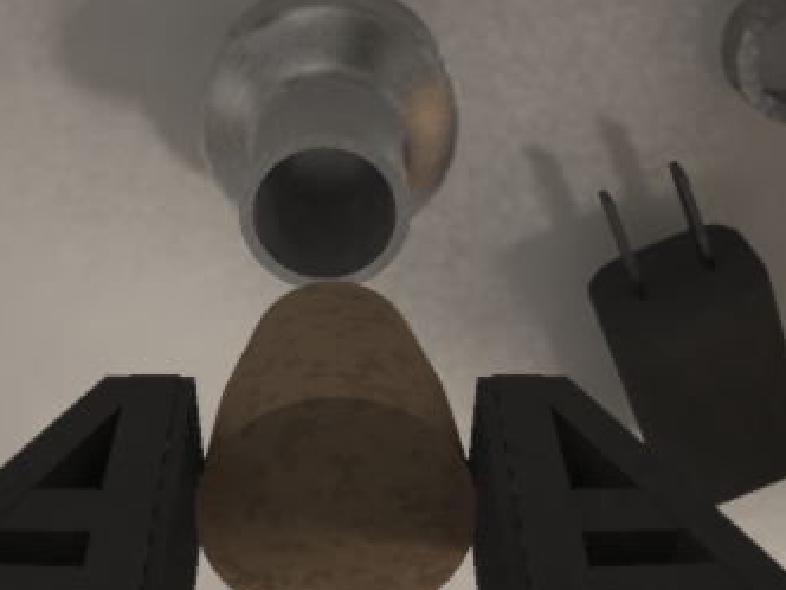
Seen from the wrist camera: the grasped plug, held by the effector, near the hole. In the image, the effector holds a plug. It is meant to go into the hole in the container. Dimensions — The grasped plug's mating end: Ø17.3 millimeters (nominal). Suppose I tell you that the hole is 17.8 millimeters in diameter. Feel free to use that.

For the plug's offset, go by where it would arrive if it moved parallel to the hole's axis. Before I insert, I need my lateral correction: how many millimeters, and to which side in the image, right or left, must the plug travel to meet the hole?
1 mm, left
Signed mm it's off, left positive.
-1 mm
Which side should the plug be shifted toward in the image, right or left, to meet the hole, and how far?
Left, 1 mm
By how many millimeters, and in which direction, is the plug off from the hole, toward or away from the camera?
6 mm toward the camera
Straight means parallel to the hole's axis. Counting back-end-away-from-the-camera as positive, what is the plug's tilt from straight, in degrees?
-4.4 degrees
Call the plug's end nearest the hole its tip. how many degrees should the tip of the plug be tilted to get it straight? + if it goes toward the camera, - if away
+4.4°
